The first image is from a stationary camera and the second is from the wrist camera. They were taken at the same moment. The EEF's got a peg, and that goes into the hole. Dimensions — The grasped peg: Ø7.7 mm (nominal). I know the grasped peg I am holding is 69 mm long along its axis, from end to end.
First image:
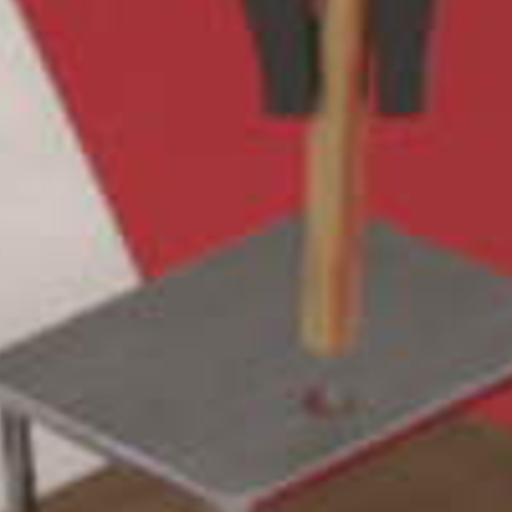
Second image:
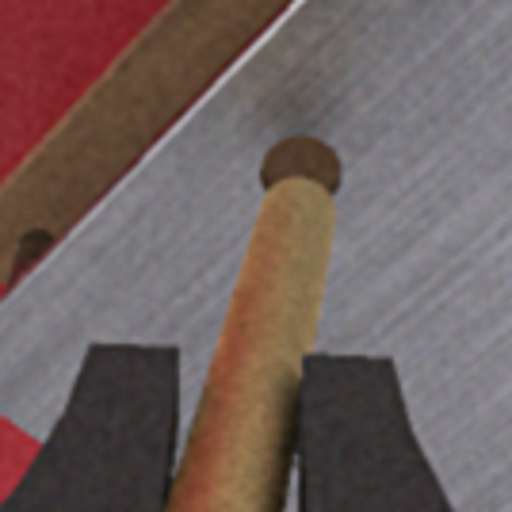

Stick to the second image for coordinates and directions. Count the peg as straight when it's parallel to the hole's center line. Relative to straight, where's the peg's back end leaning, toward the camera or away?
It's leaning toward the camera.
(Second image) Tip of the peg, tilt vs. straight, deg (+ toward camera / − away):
-8°
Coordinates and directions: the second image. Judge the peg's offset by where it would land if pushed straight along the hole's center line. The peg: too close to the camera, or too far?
Too close
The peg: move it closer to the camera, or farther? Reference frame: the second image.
Farther
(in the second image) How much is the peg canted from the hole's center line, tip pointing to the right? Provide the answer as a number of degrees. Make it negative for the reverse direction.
5
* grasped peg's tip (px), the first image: (327, 342)
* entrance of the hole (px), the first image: (328, 402)
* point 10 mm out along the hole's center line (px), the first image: (325, 343)
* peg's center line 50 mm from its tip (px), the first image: (342, 47)
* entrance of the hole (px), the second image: (301, 174)
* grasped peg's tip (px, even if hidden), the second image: (298, 214)
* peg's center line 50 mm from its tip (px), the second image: (238, 457)
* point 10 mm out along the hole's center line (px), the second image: (301, 219)
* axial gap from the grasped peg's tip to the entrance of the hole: 10.6 mm
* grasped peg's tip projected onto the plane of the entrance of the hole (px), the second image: (297, 166)
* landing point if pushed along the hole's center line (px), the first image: (330, 405)
